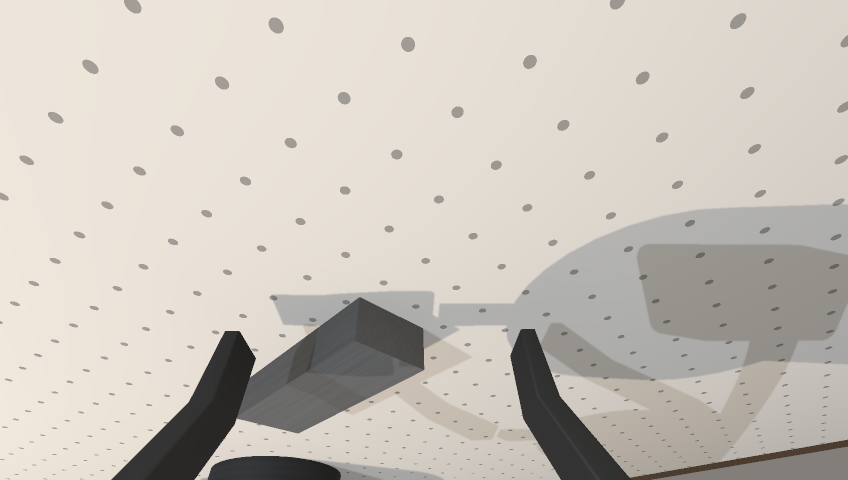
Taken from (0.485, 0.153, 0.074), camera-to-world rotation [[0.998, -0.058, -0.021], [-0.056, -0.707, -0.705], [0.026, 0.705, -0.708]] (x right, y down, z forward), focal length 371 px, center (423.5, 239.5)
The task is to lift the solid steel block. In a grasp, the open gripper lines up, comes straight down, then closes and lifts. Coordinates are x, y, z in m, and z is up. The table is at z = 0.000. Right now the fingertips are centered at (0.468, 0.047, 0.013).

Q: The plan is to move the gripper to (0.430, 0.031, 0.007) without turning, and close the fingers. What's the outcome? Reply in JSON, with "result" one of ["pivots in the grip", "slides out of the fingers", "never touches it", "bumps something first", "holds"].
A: {"result": "bumps something first"}

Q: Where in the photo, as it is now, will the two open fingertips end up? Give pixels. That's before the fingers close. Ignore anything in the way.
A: (166, 356) and (402, 354)

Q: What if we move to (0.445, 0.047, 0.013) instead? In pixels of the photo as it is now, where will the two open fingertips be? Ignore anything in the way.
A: (178, 349) and (446, 347)

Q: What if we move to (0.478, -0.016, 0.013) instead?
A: (329, 418) and (522, 415)

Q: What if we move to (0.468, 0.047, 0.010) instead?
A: (252, 335) and (512, 333)
